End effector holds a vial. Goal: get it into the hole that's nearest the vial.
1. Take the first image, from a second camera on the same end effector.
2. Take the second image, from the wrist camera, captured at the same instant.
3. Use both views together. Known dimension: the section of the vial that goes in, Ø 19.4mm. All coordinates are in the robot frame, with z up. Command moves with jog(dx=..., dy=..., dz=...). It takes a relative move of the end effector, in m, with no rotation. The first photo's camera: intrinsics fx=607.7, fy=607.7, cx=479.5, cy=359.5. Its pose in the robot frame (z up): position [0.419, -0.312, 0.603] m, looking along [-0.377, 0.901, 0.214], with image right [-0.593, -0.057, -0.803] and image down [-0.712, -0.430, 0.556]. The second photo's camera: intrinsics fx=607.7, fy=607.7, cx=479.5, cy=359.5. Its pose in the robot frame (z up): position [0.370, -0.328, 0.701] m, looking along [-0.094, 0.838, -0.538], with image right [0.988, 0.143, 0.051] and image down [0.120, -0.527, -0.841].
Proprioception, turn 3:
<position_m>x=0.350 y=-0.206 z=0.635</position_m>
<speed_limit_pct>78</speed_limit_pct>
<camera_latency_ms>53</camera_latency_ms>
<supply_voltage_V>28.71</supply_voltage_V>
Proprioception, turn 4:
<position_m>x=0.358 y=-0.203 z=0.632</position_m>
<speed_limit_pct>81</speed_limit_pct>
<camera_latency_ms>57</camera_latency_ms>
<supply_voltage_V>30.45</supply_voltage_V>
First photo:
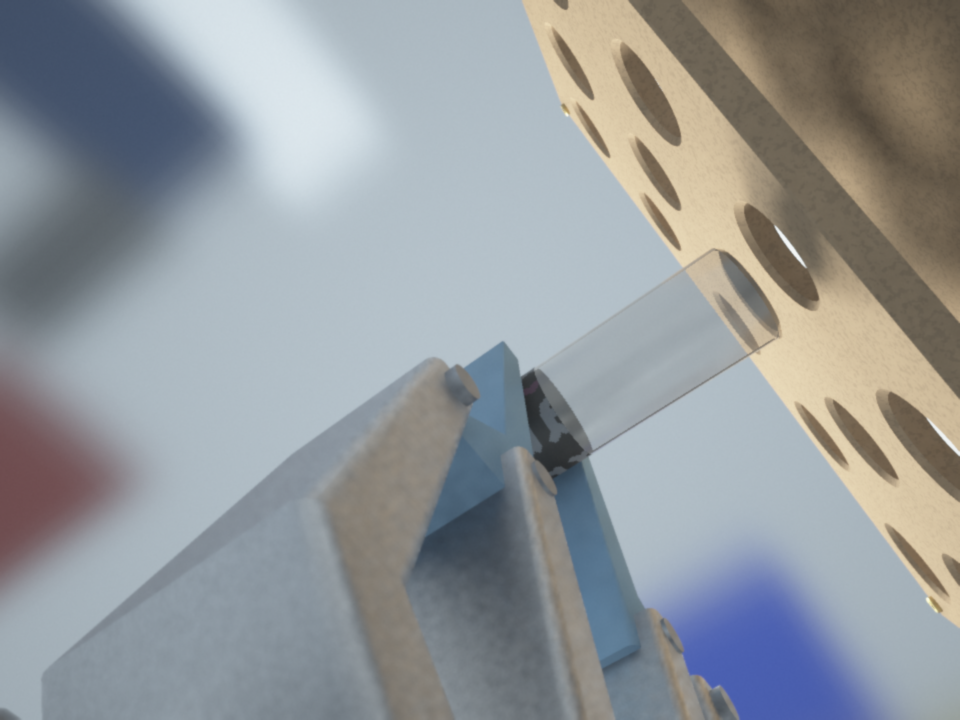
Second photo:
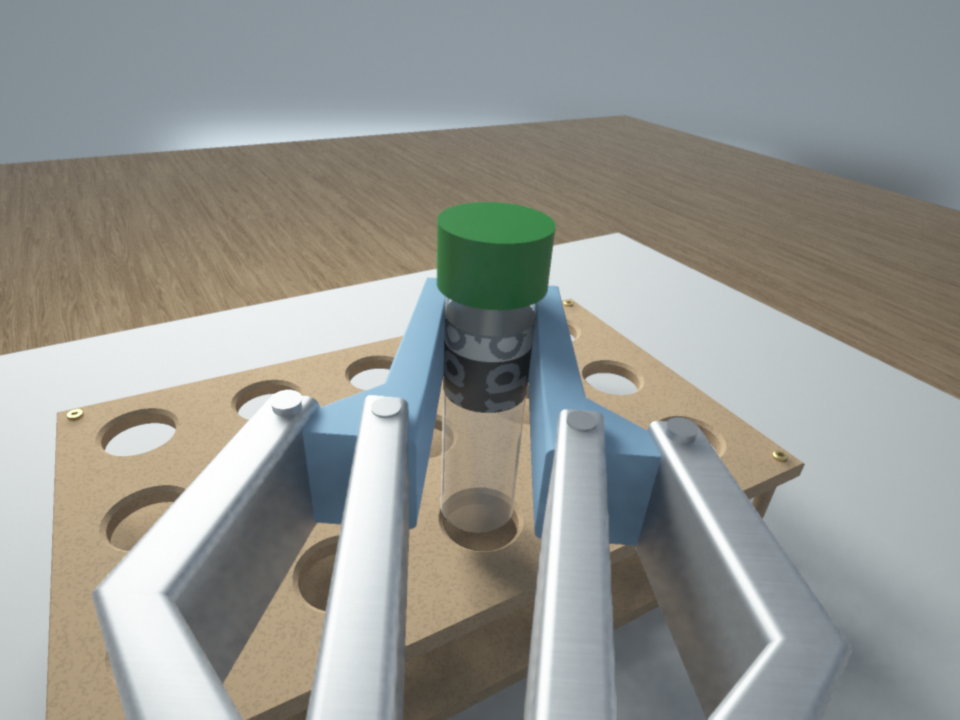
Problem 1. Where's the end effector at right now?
x=0.358 y=-0.203 z=0.632
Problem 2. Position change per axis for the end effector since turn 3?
x=0.008 y=0.003 z=-0.003
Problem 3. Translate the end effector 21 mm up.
jog(dx=0.000, dy=0.000, dz=0.021)
